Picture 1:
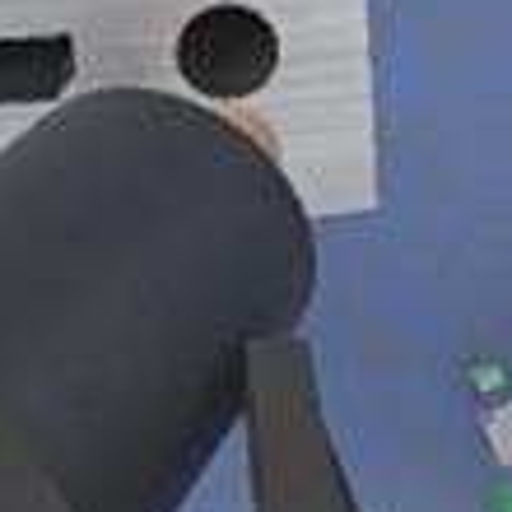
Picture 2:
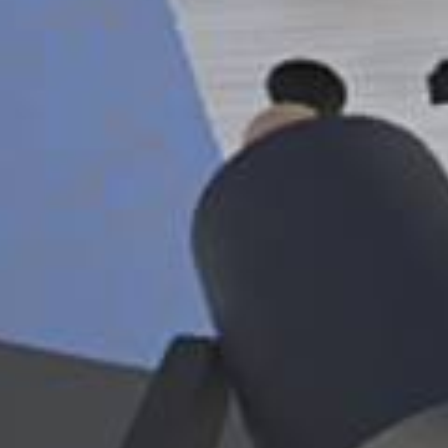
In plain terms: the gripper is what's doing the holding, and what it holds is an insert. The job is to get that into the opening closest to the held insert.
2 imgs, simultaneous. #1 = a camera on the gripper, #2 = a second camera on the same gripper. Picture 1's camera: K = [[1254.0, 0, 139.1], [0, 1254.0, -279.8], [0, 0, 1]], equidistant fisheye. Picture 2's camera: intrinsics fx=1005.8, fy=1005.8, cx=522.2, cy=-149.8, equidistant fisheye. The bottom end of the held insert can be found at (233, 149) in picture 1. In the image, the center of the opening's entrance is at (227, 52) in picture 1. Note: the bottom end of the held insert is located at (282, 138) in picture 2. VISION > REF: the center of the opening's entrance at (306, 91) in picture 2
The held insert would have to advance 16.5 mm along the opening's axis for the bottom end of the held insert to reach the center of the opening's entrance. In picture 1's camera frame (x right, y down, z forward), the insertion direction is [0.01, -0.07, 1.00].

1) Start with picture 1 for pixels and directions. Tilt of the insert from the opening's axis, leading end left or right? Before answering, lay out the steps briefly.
Leading end at (233, 149)
30 mm back along its center line: (101, 299)
If it were straight, that would be at (254, 290)
The difference has a component of 155.1 px left
At about 12.0 px/mm, that's 155.1 / 12.0 = 12.9 mm
Its back end leans asin(12.9 / 30) = 25° that way, so its leading end points right
Final answer: Right

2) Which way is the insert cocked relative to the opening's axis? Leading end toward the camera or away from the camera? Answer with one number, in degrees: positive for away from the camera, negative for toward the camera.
-1

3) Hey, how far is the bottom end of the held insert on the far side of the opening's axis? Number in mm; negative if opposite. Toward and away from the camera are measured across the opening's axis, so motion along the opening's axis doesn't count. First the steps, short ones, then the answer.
Picture 1: leading end at (233, 149), opening at (227, 52)
Picture 2: leading end at (282, 138), opening at (306, 91)
Let g be the gap along the axis, d the offset away from picture 1's camera, and s the offset to the right in picture 1
s ≈ -1.0 mm
In picture 1 it looks 10.2 mm out along the axis: 0.33 g + 0.94 d + 0.01 s = 10.2
In picture 2 it looks 6.8 mm out along the axis: 0.64 g - 0.68 d + 0.35 s = 6.8
Solving: g = 16.5 mm, d = 5.1 mm
Final answer: 5.1
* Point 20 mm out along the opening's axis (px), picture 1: (238, 116)
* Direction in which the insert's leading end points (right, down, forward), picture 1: [0.44, -0.15, 0.89]
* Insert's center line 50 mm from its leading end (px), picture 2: (422, 424)
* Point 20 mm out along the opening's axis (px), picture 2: (282, 186)
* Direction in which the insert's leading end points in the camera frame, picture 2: [-0.44, -0.30, 0.85]
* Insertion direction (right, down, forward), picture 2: [-0.01, -0.42, 0.91]
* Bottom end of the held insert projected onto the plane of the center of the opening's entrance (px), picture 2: (303, 63)
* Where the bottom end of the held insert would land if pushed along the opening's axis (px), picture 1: (225, 93)

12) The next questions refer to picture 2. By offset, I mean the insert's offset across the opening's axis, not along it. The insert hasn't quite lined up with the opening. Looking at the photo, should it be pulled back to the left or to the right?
It should be pulled back to the right.

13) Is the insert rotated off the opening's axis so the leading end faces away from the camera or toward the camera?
Away

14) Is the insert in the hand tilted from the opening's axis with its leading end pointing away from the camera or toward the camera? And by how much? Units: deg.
Away, 13°

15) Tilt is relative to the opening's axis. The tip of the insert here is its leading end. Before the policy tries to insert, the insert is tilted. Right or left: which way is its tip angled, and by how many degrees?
Left, 22 degrees

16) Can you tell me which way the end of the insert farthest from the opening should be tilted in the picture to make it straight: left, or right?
Left
